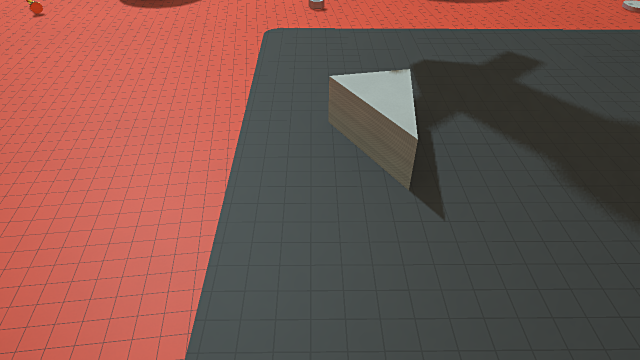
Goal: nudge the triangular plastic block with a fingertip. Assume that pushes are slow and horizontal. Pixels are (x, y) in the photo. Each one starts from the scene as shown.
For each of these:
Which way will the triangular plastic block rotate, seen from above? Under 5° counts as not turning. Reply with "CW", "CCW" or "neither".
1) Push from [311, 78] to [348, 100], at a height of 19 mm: CCW
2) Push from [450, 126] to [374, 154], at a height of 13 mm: CW
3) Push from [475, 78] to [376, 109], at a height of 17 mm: CCW
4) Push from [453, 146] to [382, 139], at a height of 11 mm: CW
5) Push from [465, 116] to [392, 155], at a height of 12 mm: CW
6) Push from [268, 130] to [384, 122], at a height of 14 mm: CCW
